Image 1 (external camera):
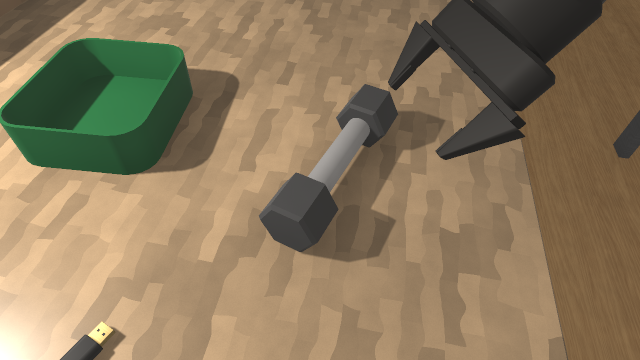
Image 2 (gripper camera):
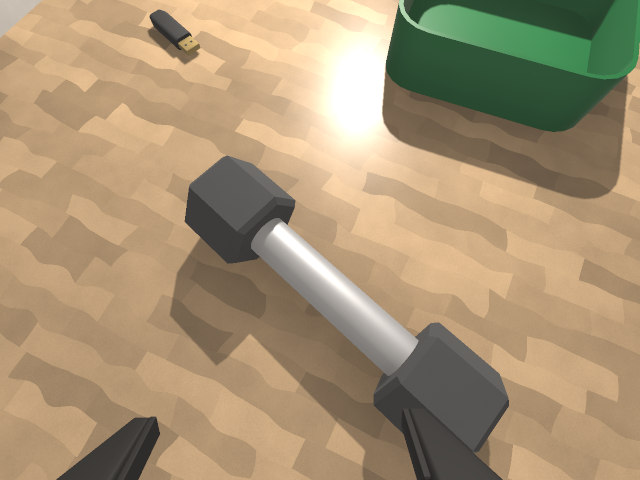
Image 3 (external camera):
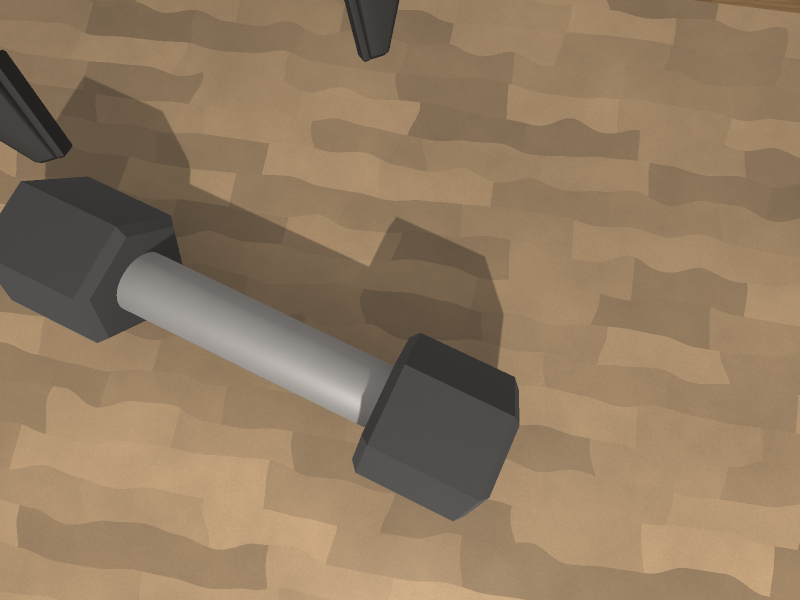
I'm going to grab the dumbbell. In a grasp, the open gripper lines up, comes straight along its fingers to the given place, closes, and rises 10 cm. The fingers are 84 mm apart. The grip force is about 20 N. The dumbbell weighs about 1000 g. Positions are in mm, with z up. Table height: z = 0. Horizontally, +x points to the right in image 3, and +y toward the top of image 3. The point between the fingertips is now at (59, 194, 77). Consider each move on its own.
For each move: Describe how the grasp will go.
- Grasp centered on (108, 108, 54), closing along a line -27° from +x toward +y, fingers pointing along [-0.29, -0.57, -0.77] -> The fingers miss it, and close on air.
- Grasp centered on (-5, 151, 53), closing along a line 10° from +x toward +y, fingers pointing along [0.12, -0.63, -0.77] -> The fingers miss it, and close on air.
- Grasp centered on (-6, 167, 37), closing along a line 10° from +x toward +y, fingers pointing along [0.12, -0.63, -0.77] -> It slips out of the fingers as they lift.
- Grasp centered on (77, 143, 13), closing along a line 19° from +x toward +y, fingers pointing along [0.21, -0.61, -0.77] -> A finger hits the dumbbell on the way in.
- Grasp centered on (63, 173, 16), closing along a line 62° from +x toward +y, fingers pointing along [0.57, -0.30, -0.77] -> A finger hits the dumbbell on the way in.
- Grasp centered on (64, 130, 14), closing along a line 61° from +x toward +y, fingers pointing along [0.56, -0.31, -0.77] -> It's held firmly, and lifts cleanly.
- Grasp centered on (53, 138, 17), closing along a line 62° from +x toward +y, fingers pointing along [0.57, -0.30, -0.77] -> It's held firmly, and lifts cleanly.
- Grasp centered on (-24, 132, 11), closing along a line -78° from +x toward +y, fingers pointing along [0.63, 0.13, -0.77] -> It slips out as the fingers close.
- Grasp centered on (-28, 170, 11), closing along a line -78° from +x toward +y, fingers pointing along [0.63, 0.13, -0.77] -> It slips out as the fingers close.
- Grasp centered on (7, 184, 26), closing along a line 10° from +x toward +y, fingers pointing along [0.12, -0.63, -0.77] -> It slips out of the fingers as they lift.
